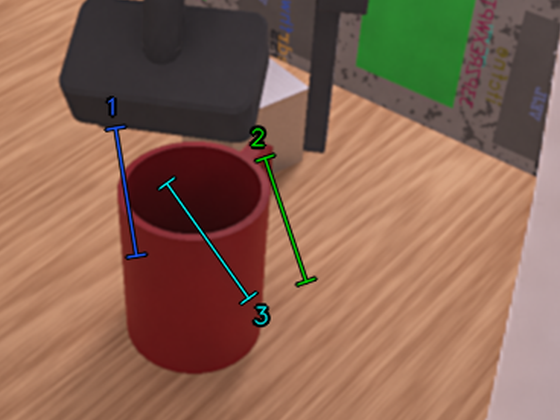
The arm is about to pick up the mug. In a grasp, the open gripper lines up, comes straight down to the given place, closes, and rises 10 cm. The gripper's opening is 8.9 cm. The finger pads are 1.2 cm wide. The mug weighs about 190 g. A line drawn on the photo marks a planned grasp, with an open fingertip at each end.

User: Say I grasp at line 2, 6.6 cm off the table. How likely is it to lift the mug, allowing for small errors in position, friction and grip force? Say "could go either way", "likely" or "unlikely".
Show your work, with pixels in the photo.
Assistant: Open fingertips: (265, 158) and (306, 281)
Way in: a finger hits the mug at (255, 139).
Answer: unlikely
